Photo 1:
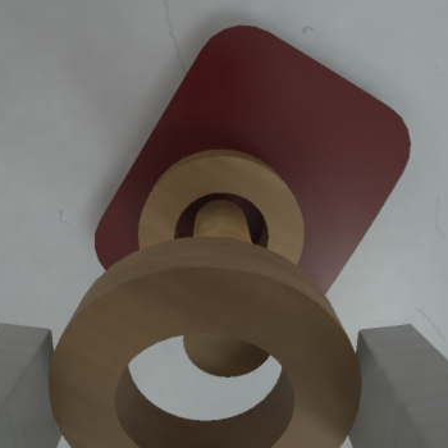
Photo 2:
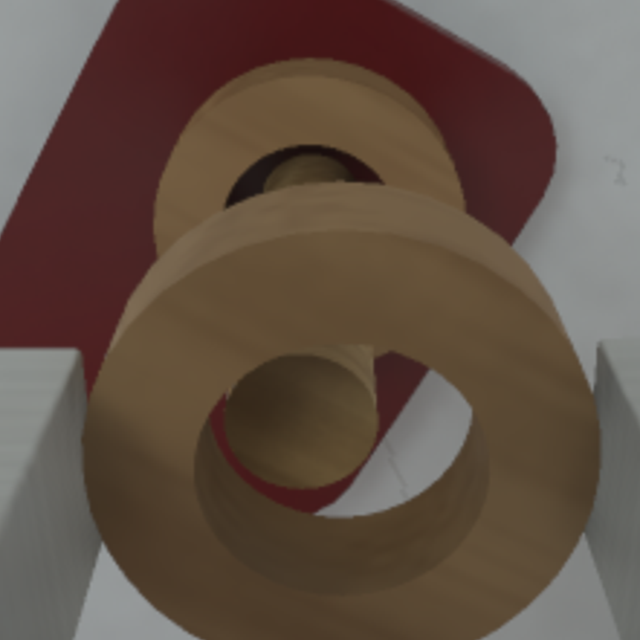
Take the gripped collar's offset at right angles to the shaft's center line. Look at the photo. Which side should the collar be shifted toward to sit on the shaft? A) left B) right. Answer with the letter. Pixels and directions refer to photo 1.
B
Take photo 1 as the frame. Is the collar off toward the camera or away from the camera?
away from the camera
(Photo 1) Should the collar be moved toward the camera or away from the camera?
toward the camera
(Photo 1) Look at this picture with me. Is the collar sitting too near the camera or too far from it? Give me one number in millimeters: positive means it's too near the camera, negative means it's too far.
-2.5 mm
